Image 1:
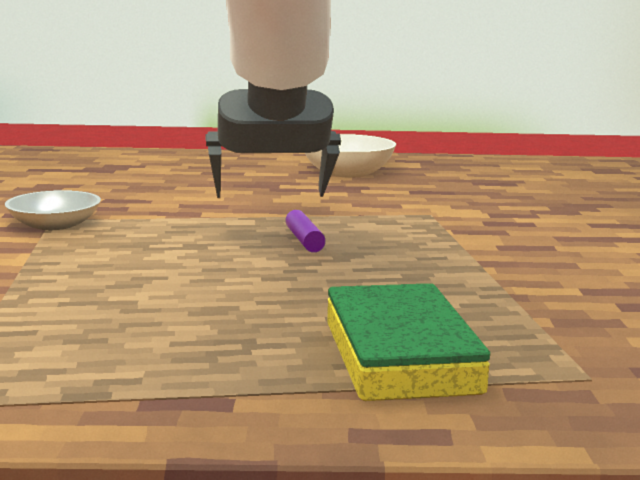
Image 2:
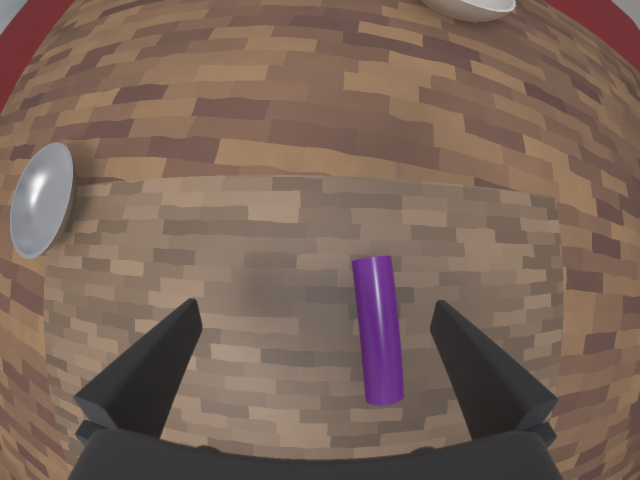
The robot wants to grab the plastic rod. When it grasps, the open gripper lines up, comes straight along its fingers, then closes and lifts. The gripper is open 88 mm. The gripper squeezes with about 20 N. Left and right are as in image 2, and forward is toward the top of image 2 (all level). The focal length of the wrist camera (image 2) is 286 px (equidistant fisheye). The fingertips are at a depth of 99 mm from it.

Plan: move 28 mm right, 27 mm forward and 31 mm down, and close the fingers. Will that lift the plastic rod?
Yes.

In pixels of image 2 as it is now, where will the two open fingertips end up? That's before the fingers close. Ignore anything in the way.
(282, 254) and (457, 254)

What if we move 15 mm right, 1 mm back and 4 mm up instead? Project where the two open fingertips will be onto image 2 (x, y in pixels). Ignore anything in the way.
(234, 321) and (472, 316)

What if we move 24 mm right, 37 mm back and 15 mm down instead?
(269, 397) and (463, 386)
